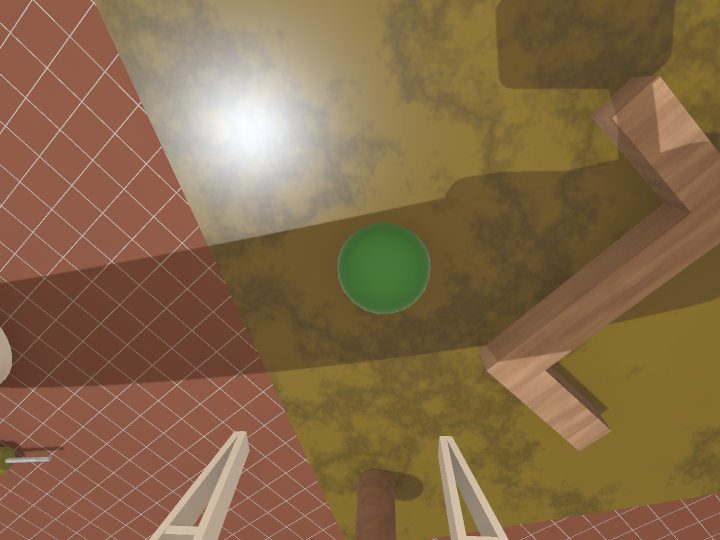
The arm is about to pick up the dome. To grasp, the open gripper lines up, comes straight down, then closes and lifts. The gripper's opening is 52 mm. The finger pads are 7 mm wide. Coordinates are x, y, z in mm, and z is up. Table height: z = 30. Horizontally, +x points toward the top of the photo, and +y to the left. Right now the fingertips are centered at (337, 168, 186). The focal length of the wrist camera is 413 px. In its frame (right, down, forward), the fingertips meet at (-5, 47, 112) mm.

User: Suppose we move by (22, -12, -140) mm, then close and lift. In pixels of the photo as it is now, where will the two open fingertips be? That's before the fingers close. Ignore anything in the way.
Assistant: (338, 221) and (431, 221)

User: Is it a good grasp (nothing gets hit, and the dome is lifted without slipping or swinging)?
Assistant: No

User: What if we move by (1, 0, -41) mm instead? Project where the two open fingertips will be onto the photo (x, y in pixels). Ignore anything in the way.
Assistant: (280, 353) and (424, 355)

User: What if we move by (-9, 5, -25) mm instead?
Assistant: (258, 405) and (412, 408)

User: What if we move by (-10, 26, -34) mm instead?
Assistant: (209, 387) and (352, 390)

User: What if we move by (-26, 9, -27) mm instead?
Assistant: (252, 437) and (397, 440)
